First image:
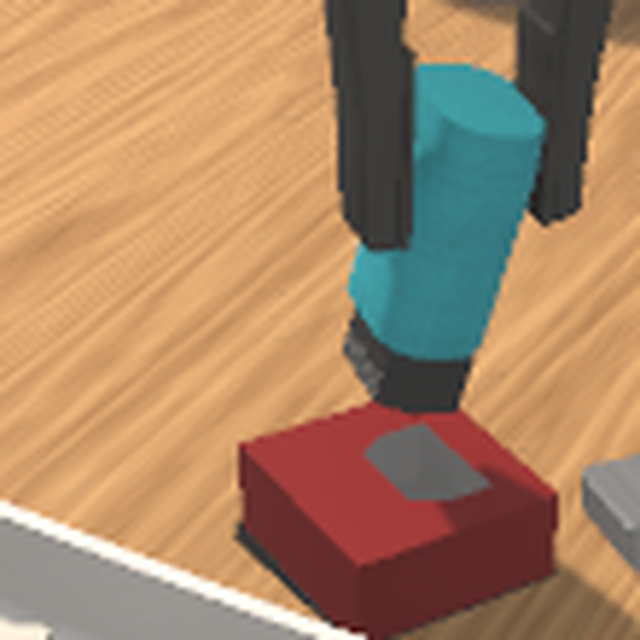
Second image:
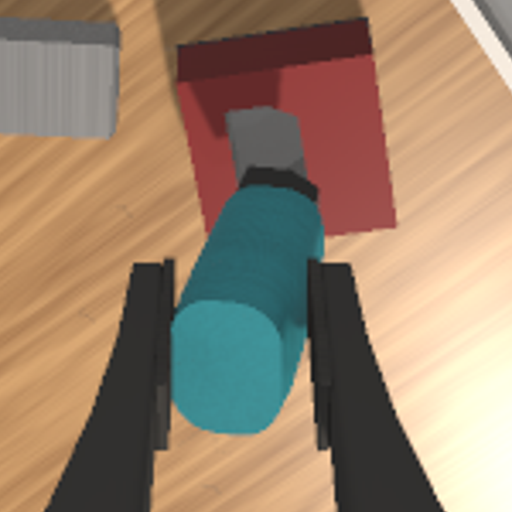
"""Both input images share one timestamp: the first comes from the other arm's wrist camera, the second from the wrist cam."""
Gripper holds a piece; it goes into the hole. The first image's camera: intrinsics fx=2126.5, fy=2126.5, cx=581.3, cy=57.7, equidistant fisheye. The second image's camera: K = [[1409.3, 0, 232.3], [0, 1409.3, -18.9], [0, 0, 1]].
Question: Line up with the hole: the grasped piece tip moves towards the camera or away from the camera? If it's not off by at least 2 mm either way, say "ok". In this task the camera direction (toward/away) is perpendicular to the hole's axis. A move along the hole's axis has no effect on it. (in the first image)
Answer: towards
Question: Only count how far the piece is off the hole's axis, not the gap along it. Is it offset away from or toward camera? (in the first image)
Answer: Away
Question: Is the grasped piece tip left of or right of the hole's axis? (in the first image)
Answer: left
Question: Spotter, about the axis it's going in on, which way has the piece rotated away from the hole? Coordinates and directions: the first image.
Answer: Clockwise
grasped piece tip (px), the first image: [395, 377]
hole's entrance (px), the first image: [421, 465]
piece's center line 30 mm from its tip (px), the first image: [459, 164]
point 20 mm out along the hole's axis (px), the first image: [425, 326]
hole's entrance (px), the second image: [268, 155]
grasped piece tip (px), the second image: [283, 219]
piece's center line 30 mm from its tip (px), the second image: [240, 330]
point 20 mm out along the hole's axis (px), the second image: [271, 229]
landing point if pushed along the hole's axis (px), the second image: [280, 181]
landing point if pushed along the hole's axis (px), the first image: [393, 449]
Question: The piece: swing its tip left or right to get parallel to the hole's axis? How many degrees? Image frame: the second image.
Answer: left, 11°
